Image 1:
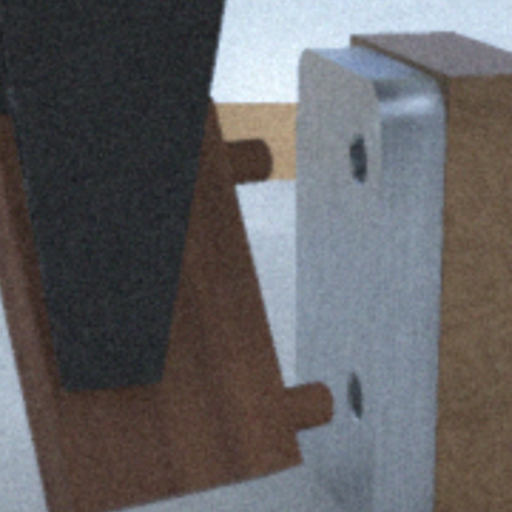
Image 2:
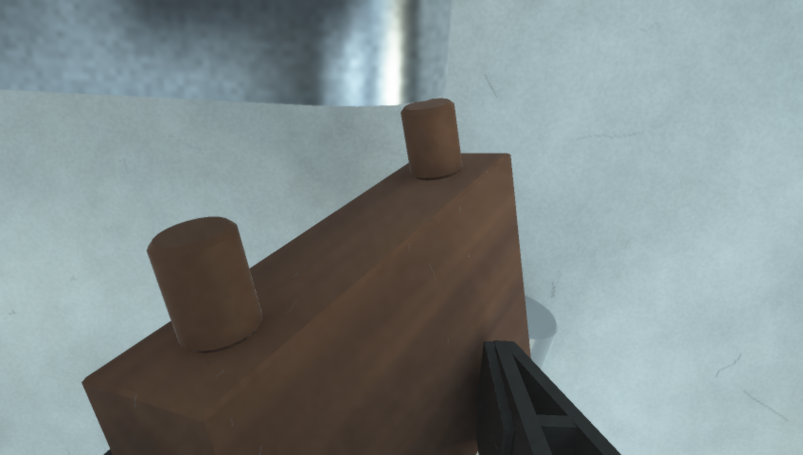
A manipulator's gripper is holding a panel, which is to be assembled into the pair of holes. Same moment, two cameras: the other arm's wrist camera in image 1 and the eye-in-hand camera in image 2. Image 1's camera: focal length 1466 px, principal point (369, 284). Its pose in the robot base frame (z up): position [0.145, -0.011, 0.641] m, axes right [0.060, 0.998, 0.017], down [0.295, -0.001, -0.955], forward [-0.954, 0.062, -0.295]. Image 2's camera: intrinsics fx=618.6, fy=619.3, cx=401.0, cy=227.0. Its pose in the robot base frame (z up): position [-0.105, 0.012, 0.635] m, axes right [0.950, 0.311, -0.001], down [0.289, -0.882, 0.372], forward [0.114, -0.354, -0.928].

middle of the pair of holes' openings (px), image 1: (356, 281)
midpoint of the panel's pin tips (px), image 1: (294, 279)
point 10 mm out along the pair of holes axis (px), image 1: (304, 285)
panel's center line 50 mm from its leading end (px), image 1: (22, 323)
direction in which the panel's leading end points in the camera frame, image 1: [0.86, -0.14, 0.49]
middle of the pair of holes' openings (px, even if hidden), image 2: (321, 39)
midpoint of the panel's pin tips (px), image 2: (337, 152)
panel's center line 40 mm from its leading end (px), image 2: (393, 423)
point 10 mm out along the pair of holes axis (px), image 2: (320, 127)
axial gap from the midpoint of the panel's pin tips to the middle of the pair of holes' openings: 12.4 mm
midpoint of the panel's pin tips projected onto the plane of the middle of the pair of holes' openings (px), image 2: (338, 42)
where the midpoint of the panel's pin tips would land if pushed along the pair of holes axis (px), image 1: (360, 274)
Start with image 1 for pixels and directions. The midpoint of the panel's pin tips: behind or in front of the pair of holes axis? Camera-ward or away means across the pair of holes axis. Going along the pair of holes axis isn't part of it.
in front
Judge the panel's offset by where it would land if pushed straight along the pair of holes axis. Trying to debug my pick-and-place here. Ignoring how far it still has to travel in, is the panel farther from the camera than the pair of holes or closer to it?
Closer
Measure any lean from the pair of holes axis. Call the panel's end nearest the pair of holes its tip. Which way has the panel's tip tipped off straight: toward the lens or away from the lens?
Away from the lens, by 11°.
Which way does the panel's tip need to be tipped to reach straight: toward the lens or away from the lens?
Toward the lens, by 11°.
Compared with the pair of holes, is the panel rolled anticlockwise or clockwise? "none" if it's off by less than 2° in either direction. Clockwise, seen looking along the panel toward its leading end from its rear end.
anticlockwise
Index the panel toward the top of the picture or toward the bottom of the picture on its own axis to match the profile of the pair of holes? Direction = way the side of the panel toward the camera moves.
down
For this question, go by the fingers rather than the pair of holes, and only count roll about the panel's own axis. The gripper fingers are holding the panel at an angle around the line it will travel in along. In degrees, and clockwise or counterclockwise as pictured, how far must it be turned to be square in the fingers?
30 degrees, clockwise
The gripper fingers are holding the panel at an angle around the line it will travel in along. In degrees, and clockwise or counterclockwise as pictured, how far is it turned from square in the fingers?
30 degrees, counterclockwise
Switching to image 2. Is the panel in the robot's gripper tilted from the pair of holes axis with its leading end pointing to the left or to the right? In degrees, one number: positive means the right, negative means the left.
-12
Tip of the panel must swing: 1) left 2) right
2
